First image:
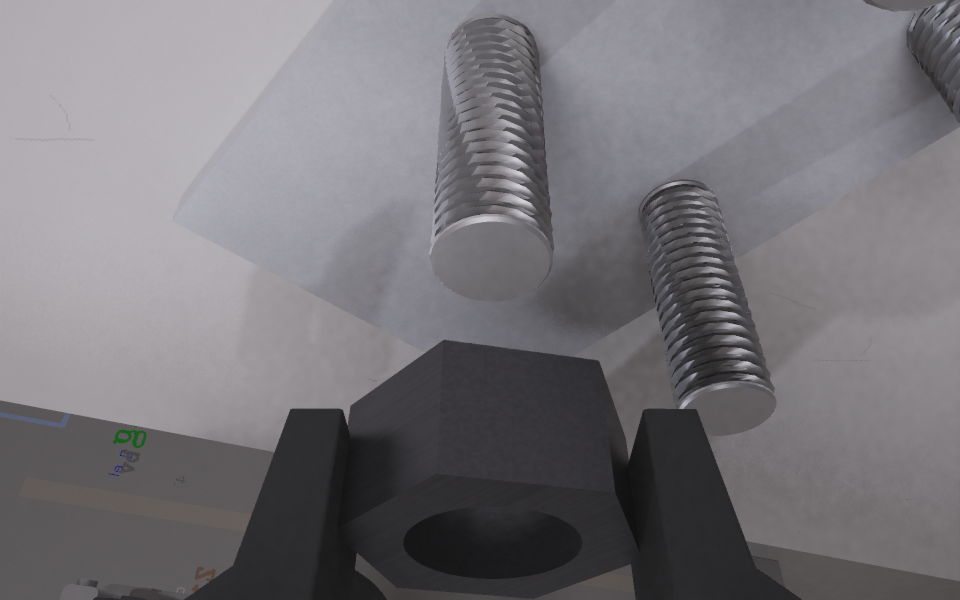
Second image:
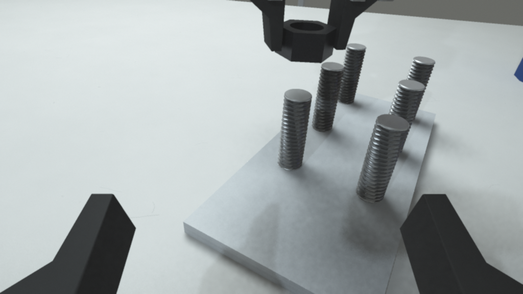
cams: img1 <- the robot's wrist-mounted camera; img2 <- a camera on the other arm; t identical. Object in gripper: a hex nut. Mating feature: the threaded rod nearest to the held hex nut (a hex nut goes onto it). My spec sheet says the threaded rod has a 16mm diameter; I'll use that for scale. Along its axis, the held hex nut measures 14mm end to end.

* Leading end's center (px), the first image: (492, 420)
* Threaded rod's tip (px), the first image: (491, 263)
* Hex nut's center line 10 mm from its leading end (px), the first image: (492, 509)
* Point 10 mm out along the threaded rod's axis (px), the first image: (491, 326)
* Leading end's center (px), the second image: (303, 53)
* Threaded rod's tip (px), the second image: (298, 94)
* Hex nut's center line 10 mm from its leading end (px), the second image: (305, 33)
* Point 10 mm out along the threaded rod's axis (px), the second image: (300, 77)
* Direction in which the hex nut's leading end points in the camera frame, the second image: [-0.05, 0.82, 0.57]
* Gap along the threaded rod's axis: 23 mm
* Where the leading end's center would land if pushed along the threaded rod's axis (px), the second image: (298, 94)
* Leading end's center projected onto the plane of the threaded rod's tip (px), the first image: (491, 264)
